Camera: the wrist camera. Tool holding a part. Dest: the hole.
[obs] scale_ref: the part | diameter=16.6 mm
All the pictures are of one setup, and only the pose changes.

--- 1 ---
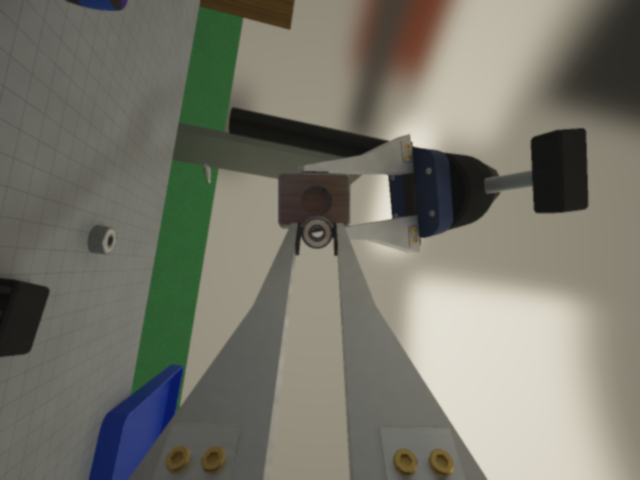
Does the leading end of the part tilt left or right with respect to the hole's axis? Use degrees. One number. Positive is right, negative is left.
6
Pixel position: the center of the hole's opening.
[316, 200]
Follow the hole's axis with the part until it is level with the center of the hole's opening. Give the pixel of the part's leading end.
[316, 231]

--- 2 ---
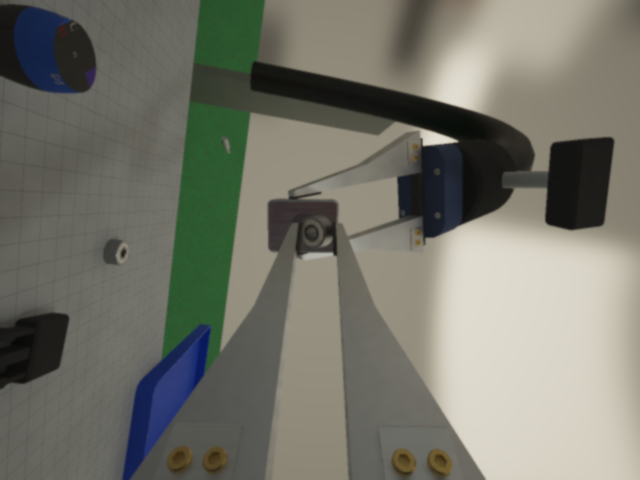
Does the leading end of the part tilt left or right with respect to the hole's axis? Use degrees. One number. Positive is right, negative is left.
33
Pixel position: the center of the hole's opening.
[304, 227]
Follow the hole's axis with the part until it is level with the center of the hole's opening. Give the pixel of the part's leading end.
[320, 229]

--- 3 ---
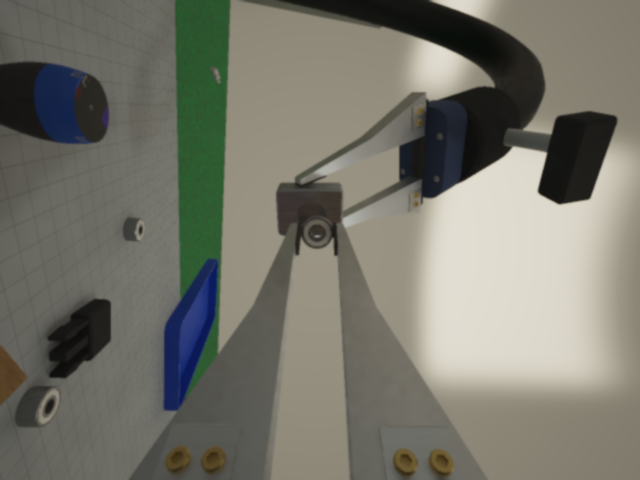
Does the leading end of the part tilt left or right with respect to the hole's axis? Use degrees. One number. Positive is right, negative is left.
1
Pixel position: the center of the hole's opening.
[311, 214]
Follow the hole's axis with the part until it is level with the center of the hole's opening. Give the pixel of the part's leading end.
[317, 214]

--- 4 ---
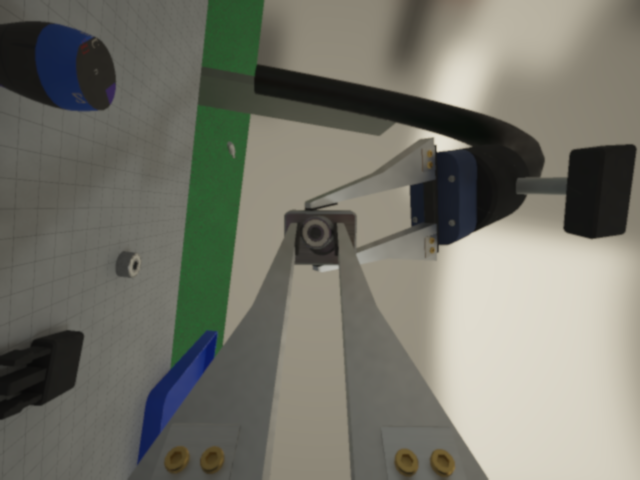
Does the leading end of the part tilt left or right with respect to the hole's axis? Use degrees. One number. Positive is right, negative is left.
13
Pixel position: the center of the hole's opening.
[322, 240]
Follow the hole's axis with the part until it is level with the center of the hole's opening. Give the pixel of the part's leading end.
[319, 230]

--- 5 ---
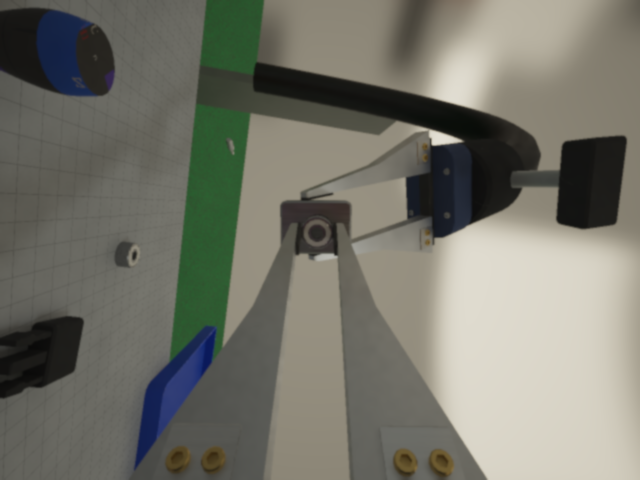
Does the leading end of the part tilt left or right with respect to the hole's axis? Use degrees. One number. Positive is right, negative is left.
0
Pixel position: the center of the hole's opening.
[317, 229]
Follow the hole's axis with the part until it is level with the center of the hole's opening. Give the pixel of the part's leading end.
[317, 229]

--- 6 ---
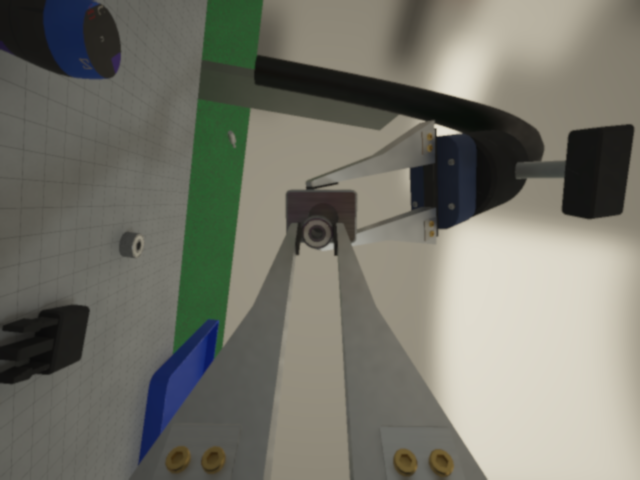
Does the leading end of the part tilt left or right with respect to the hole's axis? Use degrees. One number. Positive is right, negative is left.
0
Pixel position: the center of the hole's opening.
[323, 218]
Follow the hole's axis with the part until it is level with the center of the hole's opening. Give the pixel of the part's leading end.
[317, 228]

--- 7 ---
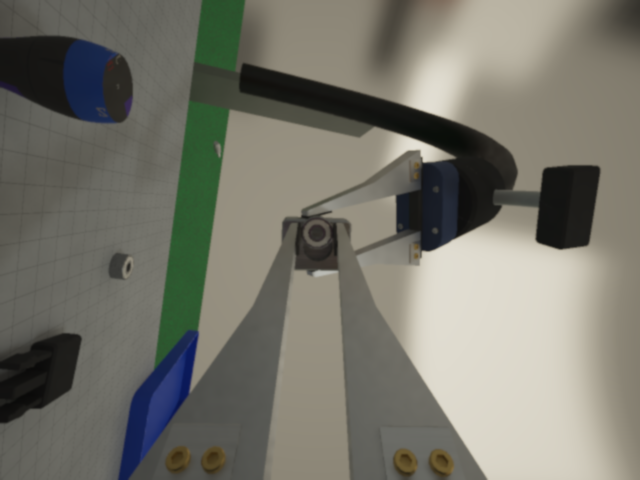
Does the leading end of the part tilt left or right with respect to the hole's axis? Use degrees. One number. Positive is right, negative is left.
4
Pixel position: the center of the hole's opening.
[317, 246]
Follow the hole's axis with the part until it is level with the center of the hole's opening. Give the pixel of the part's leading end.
[316, 228]

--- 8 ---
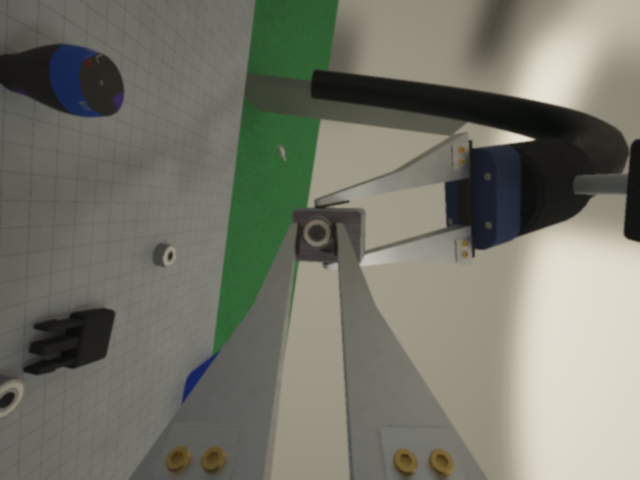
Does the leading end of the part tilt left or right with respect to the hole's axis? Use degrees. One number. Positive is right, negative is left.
-11
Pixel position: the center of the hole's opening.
[328, 237]
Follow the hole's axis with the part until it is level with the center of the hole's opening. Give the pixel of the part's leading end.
[319, 229]
